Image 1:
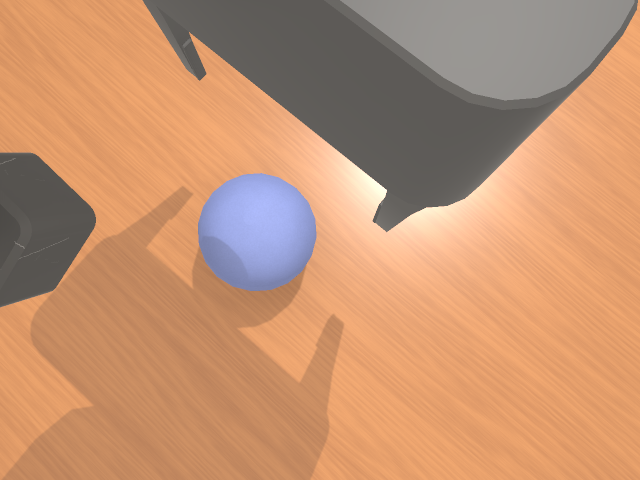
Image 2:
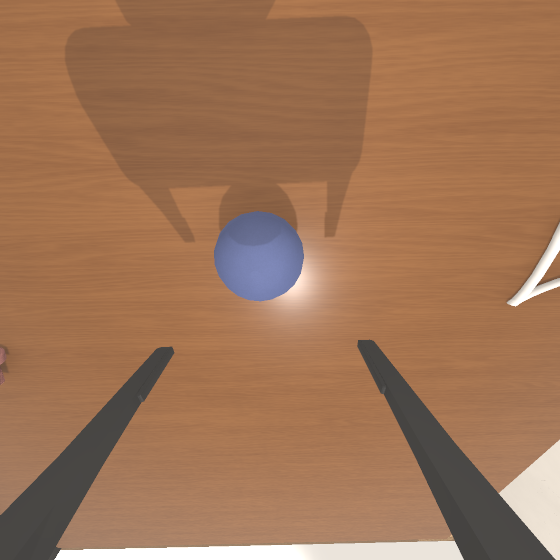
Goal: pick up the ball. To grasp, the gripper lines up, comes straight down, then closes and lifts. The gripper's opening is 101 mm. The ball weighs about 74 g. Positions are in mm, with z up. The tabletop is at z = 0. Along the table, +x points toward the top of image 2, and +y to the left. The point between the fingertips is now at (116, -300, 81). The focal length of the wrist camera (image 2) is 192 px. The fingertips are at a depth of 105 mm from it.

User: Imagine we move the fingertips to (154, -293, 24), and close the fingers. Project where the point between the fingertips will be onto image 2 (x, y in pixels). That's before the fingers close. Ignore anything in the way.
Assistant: (258, 248)

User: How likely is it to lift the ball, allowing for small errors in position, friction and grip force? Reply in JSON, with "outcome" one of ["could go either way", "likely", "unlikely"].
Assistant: {"outcome": "likely"}

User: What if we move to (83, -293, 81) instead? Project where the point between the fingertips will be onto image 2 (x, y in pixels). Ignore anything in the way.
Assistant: (256, 385)

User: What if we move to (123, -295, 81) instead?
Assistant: (255, 335)

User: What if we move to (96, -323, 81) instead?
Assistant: (306, 370)

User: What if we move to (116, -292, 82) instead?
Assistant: (251, 347)

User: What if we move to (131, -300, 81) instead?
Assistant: (264, 324)

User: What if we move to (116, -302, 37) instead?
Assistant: (271, 302)

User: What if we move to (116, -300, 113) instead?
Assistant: (260, 403)

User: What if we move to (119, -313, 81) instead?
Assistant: (288, 341)
